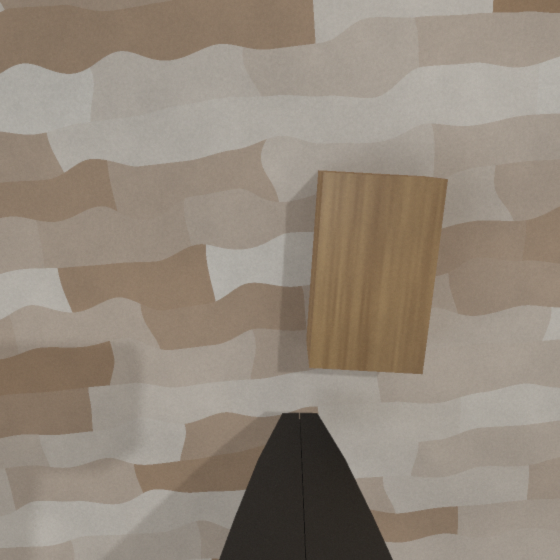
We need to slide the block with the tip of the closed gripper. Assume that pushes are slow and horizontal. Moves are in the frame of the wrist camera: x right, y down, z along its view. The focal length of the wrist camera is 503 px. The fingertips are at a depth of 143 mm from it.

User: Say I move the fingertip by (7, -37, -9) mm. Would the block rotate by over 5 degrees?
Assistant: Yes
